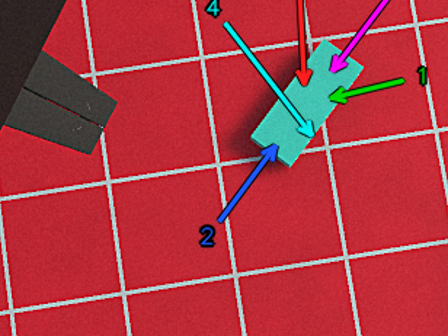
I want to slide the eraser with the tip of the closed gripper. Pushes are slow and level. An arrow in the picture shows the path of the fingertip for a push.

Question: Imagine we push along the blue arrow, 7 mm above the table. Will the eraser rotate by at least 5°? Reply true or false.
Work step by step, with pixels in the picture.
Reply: The push goes from (220, 220) to (274, 146).
In the picture, it goes mostly up.
The center of mass is at (306, 104).
The push's line passes through the center of mass.
Pushing up, through the center of mass, slides it with almost no turn.
Answer: false
